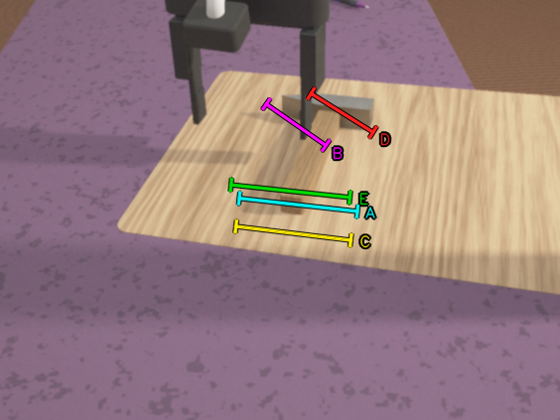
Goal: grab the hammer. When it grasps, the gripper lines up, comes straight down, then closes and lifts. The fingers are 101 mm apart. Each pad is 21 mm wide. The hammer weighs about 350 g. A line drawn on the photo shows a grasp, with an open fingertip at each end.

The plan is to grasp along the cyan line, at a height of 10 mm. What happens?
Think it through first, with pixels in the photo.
Open fingertips: (239, 198) and (357, 211)
Way in: clear.
The fingers overlap it by 8 mm from their tips.
Width at the pads: 21 mm
Once gripped, the pads press on it head-on.
Weight: about 350 g
Center of mass: (332, 115), 149 mm horizontally from the middle of where it's gripped
That's more twist than the pads can resist.
Answer: It swings in the fingers, since they grip too far from its center of mass.
